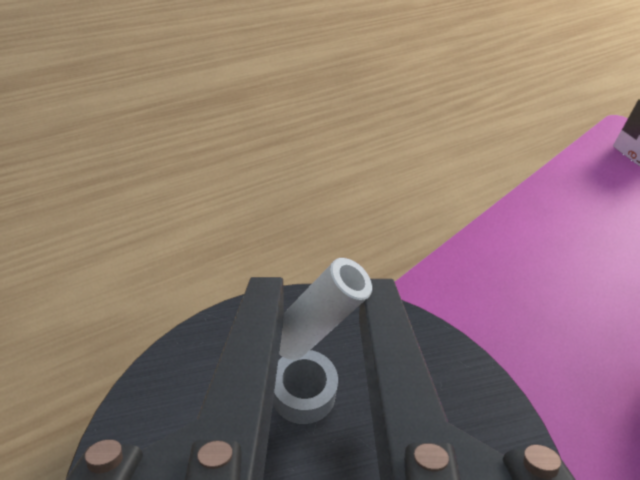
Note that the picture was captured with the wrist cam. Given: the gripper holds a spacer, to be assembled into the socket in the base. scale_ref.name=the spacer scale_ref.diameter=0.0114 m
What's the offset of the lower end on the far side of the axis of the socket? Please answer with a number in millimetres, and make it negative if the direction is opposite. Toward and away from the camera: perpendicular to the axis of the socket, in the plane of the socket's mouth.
1.7
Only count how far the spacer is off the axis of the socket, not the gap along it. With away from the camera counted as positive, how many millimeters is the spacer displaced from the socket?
1.7 mm
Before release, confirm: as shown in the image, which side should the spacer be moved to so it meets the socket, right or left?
Right
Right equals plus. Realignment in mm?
4.9 mm
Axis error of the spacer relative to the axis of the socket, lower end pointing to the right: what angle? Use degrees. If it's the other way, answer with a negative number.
-28.5
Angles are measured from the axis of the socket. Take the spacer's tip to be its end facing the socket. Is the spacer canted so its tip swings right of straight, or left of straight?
Left
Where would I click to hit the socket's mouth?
(304, 378)
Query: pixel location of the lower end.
(288, 339)
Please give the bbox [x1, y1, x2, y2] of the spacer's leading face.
[269, 320, 306, 359]
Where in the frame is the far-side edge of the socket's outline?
(305, 359)
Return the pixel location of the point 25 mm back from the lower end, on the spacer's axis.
(340, 288)
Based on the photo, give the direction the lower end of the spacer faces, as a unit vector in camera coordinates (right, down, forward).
[-0.53, 0.59, 0.61]
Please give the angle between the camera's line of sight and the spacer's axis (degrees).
42.4°
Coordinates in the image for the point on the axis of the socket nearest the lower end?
(306, 346)
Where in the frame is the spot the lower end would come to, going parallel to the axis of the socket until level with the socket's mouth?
(287, 372)
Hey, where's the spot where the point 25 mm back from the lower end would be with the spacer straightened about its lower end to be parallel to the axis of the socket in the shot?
(290, 278)
